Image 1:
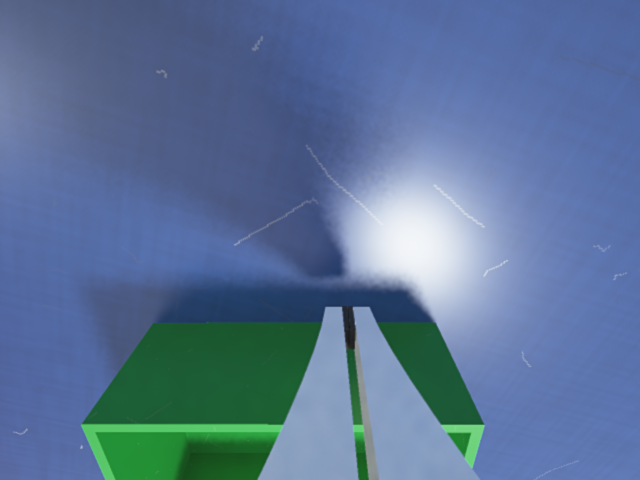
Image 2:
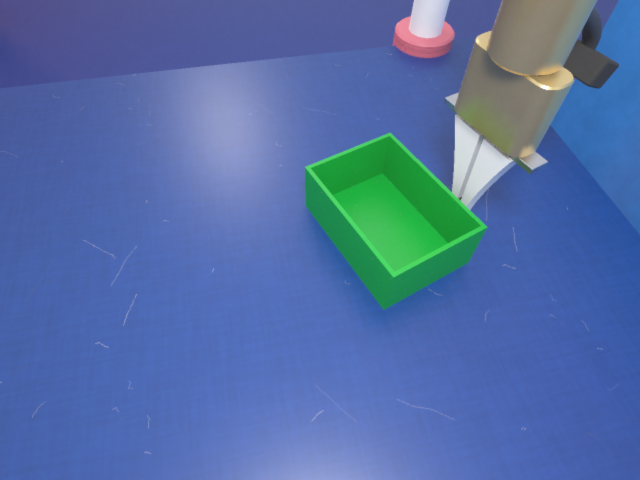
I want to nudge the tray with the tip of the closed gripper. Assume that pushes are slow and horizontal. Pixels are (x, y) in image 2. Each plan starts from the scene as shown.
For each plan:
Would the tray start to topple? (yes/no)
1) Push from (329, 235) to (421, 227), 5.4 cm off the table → no
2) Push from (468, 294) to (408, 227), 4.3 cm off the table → no
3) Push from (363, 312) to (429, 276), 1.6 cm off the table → no
